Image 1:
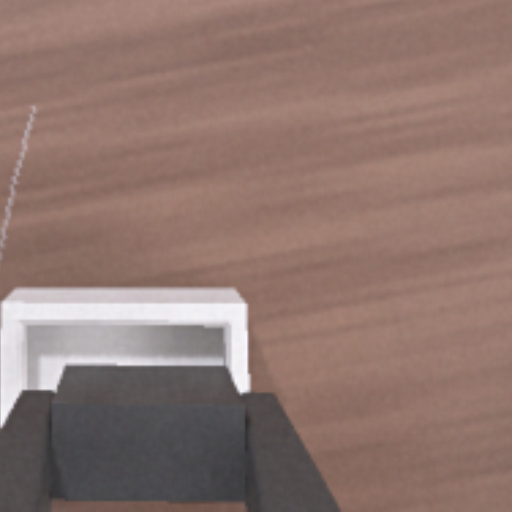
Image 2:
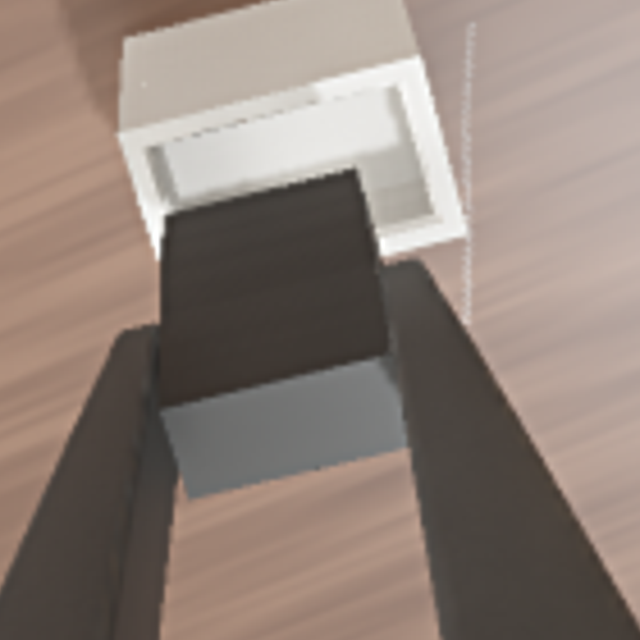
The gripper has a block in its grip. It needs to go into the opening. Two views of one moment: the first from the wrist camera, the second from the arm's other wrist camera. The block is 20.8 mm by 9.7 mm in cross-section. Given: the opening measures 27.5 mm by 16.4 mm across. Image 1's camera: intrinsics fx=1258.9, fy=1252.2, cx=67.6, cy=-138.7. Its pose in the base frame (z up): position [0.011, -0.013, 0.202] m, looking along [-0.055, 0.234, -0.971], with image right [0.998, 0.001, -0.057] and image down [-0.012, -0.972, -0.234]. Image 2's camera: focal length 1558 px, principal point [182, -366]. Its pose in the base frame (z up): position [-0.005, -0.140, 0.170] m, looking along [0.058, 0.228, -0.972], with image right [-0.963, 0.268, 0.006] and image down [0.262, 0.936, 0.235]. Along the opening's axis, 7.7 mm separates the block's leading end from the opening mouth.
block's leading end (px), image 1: [146, 405]
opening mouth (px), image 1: [123, 390]
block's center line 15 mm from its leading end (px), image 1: [147, 428]
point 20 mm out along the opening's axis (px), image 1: [121, 419]
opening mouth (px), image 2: [294, 184]
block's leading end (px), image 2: [270, 230]
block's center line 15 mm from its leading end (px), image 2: [280, 328]
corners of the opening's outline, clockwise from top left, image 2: [151, 150], [399, 87], [435, 218], [192, 278]
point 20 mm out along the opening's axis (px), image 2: [310, 305]
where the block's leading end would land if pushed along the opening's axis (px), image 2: [266, 187]
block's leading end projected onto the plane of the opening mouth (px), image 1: [146, 394]
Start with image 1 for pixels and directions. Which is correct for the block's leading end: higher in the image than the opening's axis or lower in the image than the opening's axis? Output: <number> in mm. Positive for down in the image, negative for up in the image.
+1
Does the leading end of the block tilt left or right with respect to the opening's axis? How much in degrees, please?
0°
